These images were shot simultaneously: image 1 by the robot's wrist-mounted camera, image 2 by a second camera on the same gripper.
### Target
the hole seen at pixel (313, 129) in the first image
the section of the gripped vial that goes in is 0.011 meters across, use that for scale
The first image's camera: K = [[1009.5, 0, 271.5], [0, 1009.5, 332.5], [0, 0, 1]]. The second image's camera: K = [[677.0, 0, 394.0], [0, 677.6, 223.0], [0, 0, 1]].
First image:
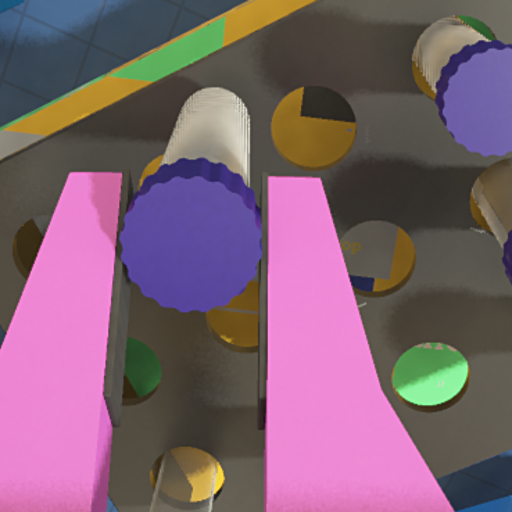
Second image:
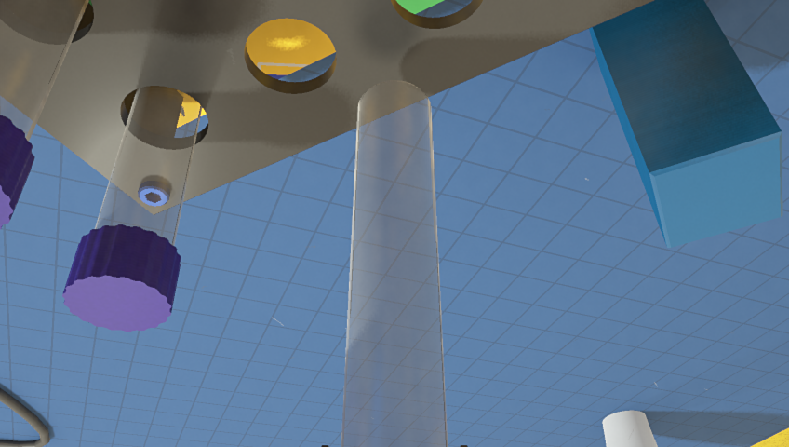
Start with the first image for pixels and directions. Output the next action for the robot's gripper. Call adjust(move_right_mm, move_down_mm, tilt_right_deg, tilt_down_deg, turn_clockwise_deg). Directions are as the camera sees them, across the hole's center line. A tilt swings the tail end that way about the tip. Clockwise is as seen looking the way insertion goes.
adjust(15.6, 2.9, -3, 1, 0)
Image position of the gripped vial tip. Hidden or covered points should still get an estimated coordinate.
x=214, y=122
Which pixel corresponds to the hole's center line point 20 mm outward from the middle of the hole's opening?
x=315, y=157
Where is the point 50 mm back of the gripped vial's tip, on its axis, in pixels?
x=199, y=204
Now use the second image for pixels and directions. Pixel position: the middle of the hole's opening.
x=290, y=58
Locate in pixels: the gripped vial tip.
x=394, y=105
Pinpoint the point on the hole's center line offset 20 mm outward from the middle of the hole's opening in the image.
x=282, y=148
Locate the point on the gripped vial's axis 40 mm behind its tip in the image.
x=394, y=345
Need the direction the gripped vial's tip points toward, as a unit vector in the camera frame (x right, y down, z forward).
[0.00, -0.79, 0.62]
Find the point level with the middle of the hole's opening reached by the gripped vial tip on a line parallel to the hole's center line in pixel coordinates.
x=391, y=68
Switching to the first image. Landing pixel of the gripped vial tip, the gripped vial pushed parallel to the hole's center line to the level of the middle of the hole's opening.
x=219, y=111
